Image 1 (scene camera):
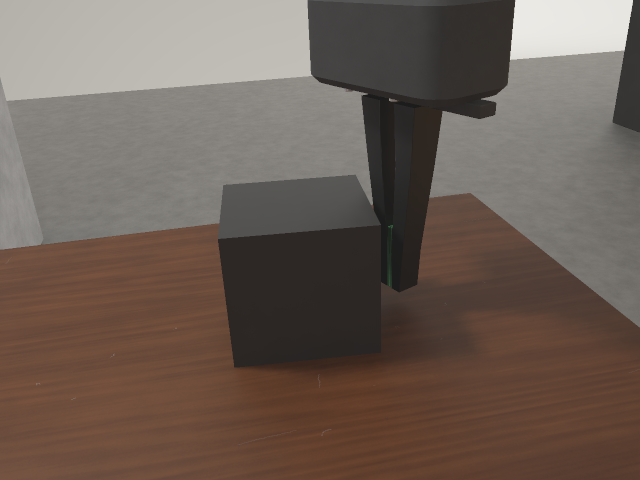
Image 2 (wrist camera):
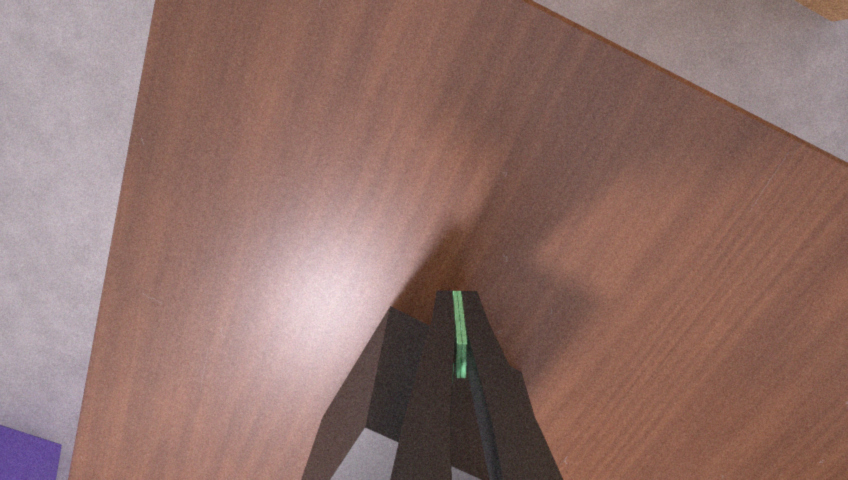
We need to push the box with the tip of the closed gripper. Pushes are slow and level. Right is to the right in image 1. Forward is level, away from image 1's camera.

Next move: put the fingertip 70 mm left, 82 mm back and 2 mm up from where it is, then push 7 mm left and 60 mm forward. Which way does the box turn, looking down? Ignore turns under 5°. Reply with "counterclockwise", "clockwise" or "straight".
clockwise
